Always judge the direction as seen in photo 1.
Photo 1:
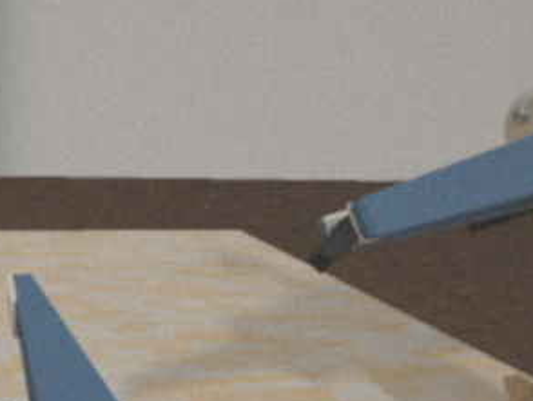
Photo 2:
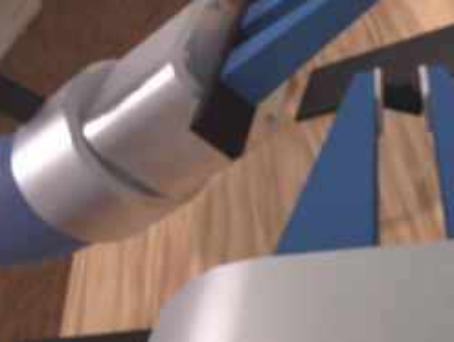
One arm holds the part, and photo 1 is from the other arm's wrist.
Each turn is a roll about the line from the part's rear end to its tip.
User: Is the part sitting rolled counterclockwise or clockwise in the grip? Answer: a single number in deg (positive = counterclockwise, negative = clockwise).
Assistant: +18

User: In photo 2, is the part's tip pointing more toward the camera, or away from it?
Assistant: Away
